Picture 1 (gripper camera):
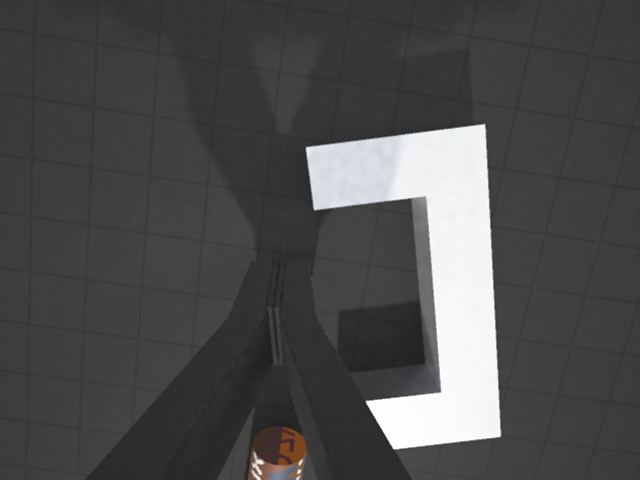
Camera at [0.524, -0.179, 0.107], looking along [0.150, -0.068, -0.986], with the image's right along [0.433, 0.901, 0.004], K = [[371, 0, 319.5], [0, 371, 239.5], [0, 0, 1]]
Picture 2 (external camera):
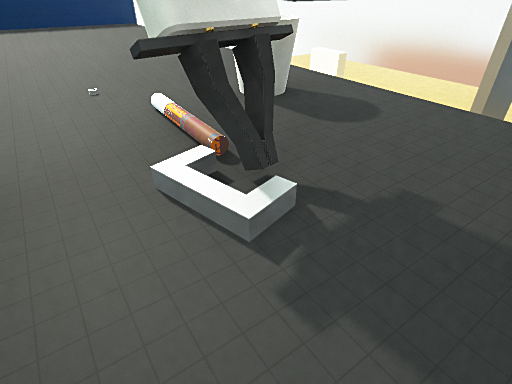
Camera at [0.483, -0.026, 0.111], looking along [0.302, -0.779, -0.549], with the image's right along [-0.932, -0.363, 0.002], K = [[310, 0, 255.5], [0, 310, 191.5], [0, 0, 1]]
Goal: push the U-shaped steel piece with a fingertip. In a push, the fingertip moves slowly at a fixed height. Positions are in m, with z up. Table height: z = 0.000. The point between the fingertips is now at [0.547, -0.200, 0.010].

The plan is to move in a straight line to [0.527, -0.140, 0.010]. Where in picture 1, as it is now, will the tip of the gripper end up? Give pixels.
[461, 119]

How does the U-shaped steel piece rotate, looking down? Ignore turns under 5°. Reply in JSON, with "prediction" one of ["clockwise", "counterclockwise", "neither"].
{"prediction": "clockwise"}
